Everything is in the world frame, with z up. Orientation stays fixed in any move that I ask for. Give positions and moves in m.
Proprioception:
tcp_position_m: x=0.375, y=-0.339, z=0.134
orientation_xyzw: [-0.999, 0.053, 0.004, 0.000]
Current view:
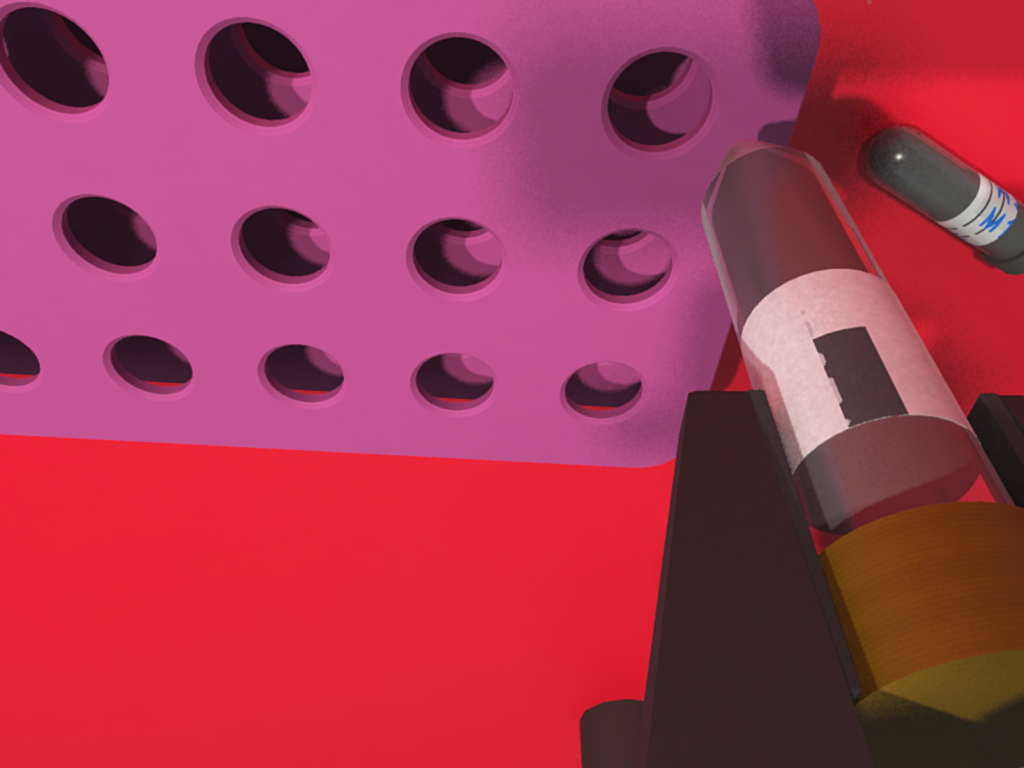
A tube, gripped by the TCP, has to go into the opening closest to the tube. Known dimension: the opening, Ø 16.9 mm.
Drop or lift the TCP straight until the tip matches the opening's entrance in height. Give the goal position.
x=0.375, y=-0.339, z=0.115
